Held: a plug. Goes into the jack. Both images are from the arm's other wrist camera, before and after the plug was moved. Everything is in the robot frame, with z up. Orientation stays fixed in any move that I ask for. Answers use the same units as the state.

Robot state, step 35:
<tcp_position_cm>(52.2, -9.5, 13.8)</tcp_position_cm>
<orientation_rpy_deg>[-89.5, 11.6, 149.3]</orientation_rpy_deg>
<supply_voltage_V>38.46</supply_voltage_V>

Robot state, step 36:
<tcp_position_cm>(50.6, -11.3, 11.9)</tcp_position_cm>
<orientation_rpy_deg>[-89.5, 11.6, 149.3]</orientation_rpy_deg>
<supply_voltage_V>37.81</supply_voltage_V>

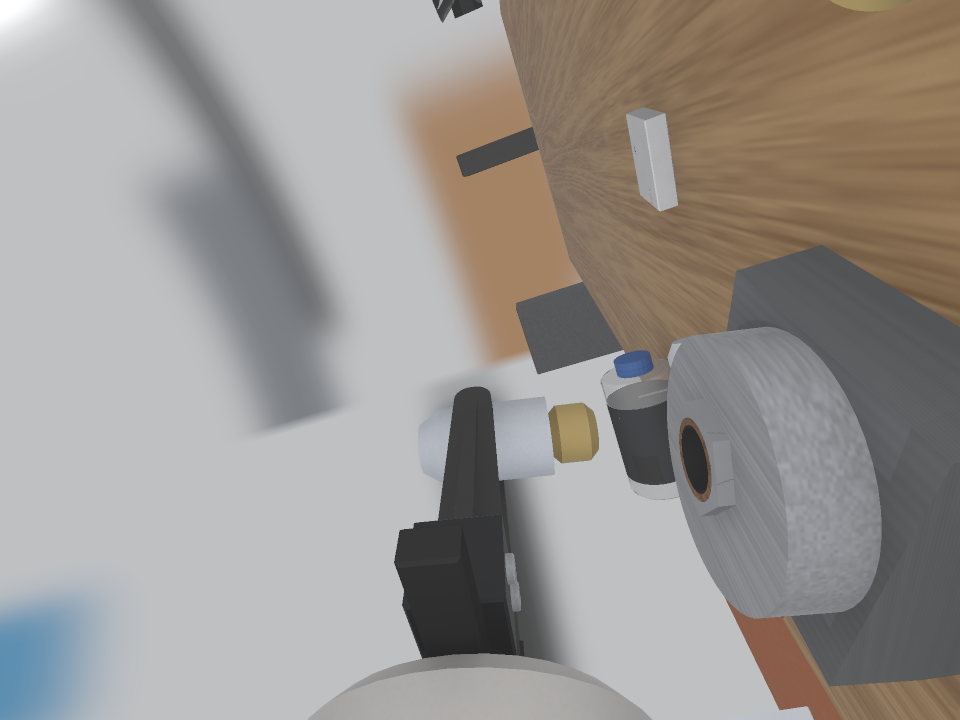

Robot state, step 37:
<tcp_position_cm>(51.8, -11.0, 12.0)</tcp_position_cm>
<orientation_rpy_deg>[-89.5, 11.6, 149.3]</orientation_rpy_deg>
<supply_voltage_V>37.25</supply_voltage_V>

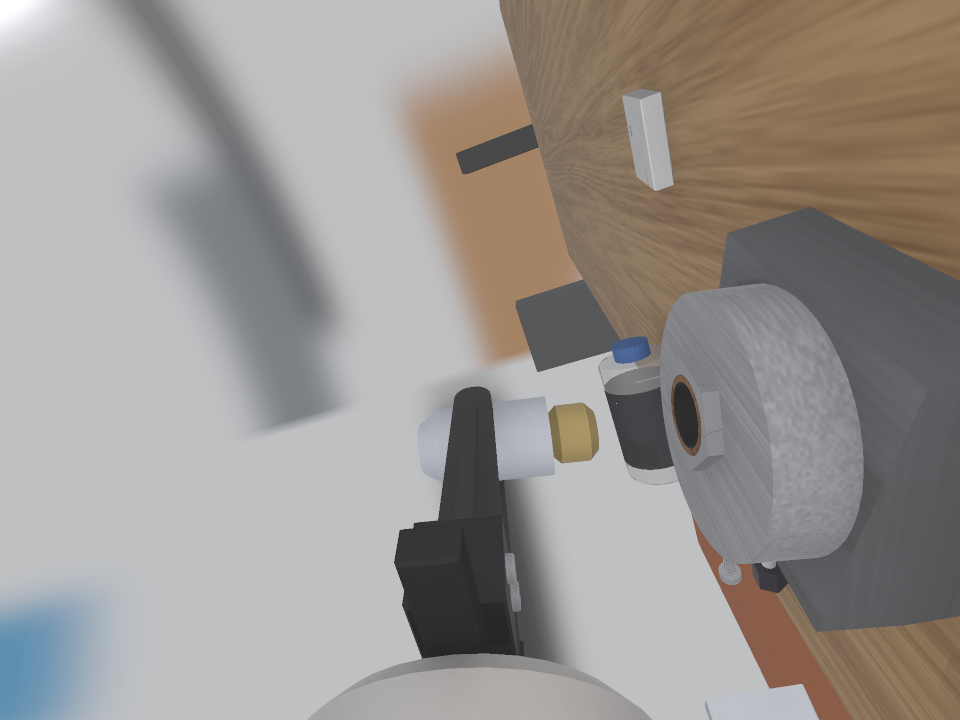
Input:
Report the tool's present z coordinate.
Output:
12.0 cm

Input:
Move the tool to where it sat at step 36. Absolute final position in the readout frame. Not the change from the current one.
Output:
(50.6, -11.3, 11.9)
